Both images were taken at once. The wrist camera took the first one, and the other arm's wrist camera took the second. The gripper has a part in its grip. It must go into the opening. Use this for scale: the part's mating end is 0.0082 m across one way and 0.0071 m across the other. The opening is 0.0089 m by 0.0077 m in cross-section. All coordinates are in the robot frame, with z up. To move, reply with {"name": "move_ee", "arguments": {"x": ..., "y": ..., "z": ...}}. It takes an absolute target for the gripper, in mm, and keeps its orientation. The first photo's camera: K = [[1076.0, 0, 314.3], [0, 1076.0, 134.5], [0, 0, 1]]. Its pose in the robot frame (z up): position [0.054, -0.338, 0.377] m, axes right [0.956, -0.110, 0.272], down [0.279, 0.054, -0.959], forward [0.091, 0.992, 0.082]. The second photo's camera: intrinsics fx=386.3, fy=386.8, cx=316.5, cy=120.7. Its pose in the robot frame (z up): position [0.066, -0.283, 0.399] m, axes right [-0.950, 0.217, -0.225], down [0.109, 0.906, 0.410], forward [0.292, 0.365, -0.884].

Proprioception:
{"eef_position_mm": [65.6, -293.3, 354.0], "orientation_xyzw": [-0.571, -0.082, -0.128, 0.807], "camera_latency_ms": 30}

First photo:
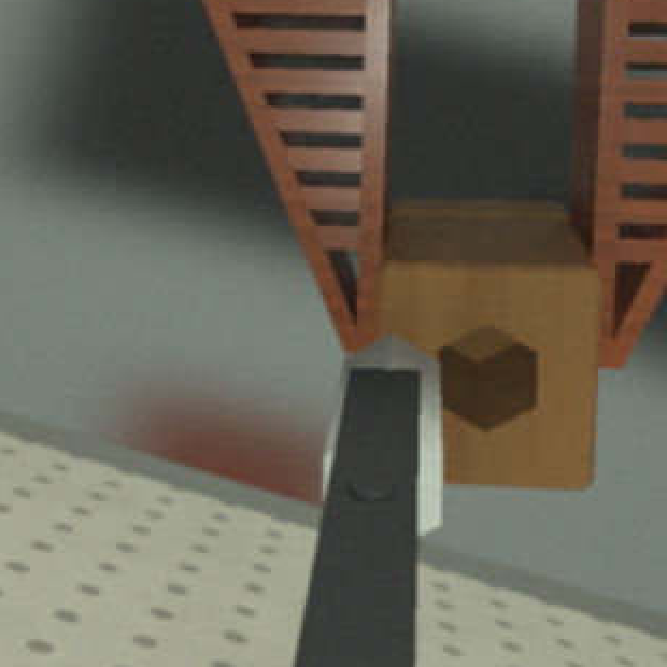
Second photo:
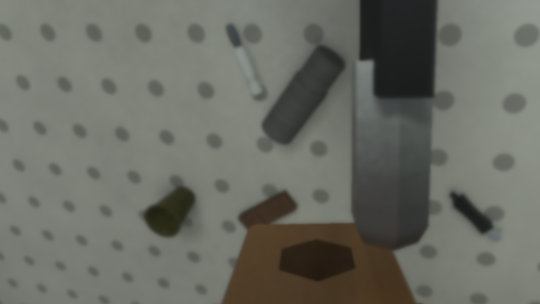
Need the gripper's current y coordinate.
-293.3 mm
